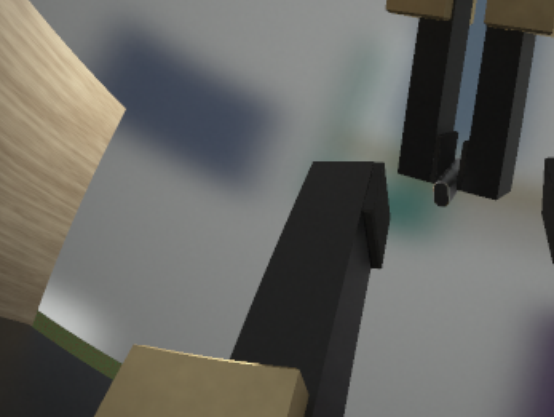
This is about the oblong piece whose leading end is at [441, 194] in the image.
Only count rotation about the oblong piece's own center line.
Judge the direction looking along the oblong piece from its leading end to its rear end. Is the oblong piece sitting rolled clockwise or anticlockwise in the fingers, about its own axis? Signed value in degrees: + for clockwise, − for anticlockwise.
-7
